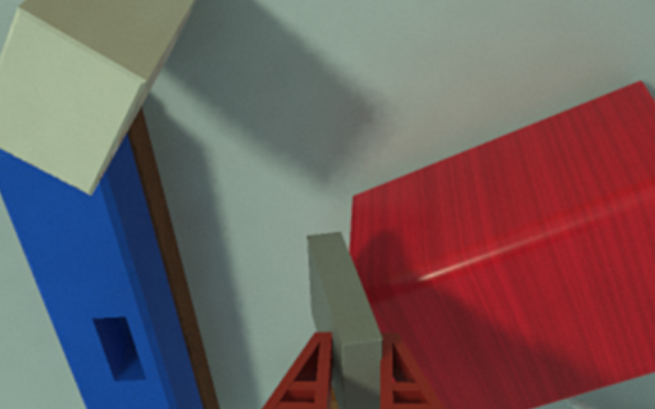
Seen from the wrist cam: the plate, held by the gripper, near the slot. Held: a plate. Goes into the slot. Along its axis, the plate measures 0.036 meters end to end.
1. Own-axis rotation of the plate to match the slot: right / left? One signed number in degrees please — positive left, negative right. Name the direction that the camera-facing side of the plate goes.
4
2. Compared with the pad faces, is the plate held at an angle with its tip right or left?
Left
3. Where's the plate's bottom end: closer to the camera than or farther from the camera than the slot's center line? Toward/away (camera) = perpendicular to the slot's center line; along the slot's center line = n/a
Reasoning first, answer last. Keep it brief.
Tip at (325, 272), slot at (120, 350)
Gap along the axis ≈ 14.8 mm
Pushed straight in, it lands at (329, 234)
Its miss has a component of 164.7 px closer to the camera
Scale that way ≈ 3.41 px/mm
Offset = 164.7 / 3.41 = 48.3 mm
Answer: Closer
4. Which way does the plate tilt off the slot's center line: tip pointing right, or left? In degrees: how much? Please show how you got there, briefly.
Tip at (325, 272)
30 mm back along its center line: (355, 362)
If it were straight, that would be at (316, 367)
The difference has a component of 35.1 px right
At about 5.55 px/mm, that's 35.1 / 5.55 = 6.3 mm
Its tail end leans asin(6.3 / 30) = 12° that way, so its tip points left
Answer: Left, 12°
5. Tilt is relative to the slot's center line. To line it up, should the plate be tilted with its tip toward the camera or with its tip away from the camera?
Tilt it 5° with its tip toward the camera.
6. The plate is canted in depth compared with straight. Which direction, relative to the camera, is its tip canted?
Away from the camera
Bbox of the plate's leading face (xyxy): [306, 231, 342, 312]
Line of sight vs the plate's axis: 34°
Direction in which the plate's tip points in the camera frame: [-0.20, -0.60, 0.77]
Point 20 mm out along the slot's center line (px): (98, 405)
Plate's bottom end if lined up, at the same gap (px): (104, 390)
